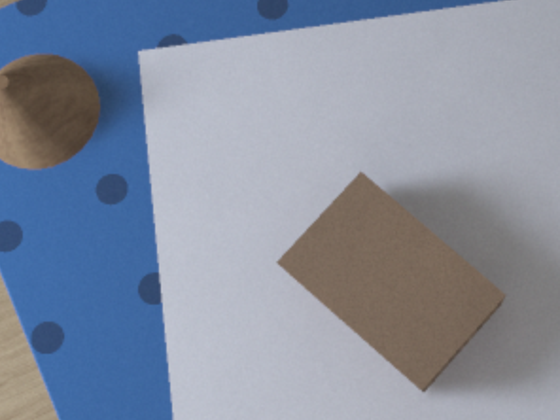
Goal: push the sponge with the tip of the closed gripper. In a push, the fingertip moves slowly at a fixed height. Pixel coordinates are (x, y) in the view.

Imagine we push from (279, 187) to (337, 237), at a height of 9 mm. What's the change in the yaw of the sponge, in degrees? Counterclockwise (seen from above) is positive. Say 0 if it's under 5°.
0
